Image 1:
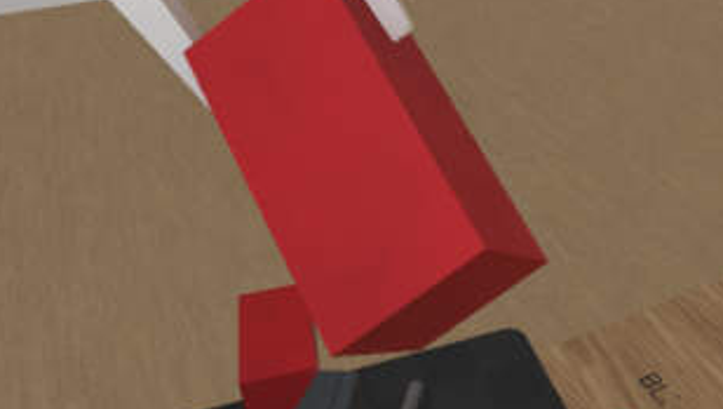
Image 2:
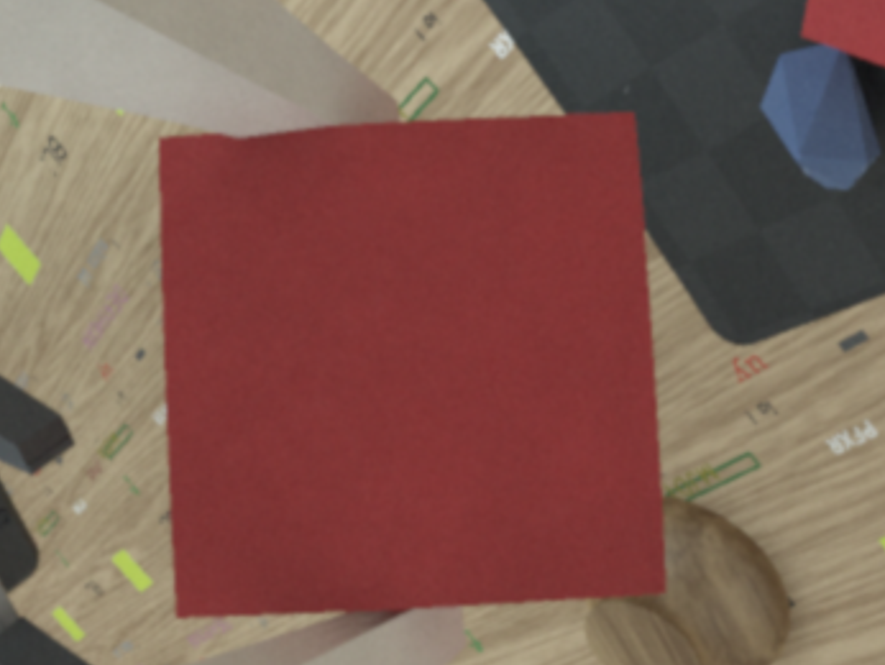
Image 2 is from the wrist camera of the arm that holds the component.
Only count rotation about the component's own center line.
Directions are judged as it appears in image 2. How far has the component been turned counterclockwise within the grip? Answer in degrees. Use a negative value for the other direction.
-4
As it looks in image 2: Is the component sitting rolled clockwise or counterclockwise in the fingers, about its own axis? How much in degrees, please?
Clockwise, 4 deg
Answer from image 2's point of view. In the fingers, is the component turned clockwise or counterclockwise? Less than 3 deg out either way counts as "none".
Clockwise
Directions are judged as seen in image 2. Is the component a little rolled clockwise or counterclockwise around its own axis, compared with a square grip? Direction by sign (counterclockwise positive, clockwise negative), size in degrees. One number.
-4
